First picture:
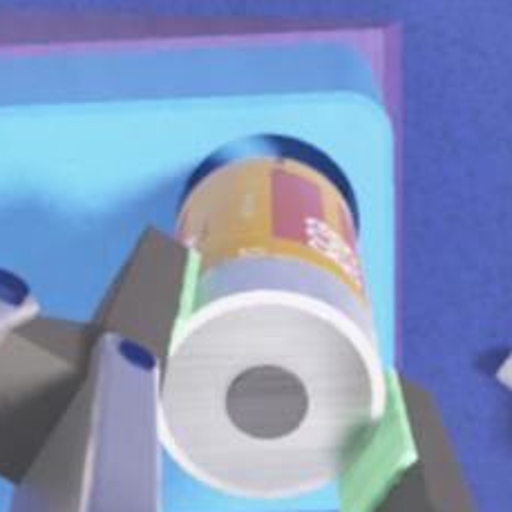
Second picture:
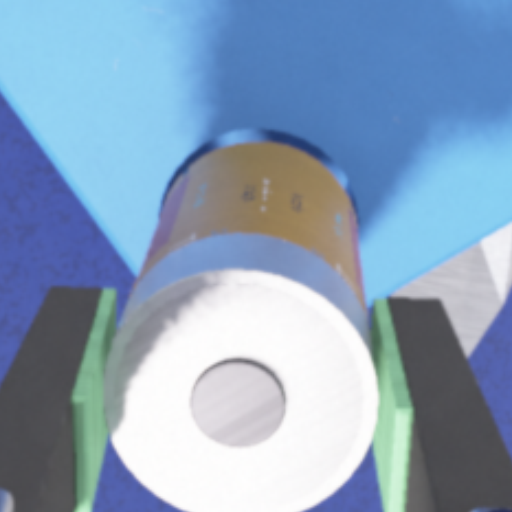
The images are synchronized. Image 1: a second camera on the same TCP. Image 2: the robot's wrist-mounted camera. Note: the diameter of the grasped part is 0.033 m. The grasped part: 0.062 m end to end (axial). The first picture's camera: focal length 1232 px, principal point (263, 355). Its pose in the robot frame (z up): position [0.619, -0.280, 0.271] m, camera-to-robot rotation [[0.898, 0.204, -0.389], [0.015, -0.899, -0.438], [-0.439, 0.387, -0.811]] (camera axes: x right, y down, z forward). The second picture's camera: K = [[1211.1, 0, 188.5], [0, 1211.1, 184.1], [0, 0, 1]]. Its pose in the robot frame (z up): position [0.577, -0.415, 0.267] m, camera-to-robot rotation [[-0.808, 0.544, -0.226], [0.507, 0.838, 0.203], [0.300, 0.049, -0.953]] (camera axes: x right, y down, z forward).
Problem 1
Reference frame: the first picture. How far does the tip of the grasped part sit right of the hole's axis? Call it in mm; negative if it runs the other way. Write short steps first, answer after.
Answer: Tip at (264, 242), hole at (268, 223)
Gap along the axis ≈ 8.4 mm
Pushed straight in, it lands at (265, 228)
Its miss has a component of 2.9 px left
Scale that way ≈ 5.26 px/mm
Offset = 2.9 / 5.26 = 0.6 mm
=> -0.6
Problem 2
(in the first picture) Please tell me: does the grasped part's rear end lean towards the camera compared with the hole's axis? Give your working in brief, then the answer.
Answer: If it were straight, the grasped part would be seen about 19° from end-on
It's seen about 21° from end-on
Its rear end leans 21 - 19 = 2° away from the camera, so its tip points towards the camera
=> no
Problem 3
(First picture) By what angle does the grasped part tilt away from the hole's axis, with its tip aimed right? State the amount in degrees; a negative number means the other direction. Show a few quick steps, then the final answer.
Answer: Tip at (264, 242)
50 mm back along its center line: (266, 365)
If it were straight, that would be at (261, 353)
The difference has a component of 5.4 px right
At about 6.79 px/mm, that's 5.4 / 6.79 = 0.8 mm
Its rear end leans asin(0.8 / 50) = 1° that way, so its tip points left
=> -1
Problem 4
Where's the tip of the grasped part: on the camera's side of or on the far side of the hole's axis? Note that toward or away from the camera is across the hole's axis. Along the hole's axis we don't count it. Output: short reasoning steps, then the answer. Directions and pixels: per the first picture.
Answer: The first picture: tip at (264, 242), hole at (268, 223)
The second picture: tip at (257, 236), hole at (257, 225)
Let g be the gap along the axis, d the offset away from the first picture's camera, and s the offset to the right in the first picture
s ≈ -0.5 mm
In the first picture it looks 3.5 mm out along the axis: 0.31 g + 0.95 d = 3.5
In the second picture it looks 1.8 mm out along the axis: 0.33 g - 0.81 d + 0.47 s = 1.8
Solving: g = 8.4 mm, d = 0.9 mm
=> far side
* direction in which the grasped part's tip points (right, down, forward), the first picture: [0.00, -0.44, 0.90]
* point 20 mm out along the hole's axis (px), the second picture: (257, 268)
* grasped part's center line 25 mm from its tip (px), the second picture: (251, 290)
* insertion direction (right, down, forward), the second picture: [0.06, -0.30, 0.95]
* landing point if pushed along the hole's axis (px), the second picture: (258, 219)
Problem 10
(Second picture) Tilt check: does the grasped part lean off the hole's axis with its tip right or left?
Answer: right
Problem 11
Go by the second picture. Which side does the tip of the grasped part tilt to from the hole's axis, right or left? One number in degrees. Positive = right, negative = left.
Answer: 2
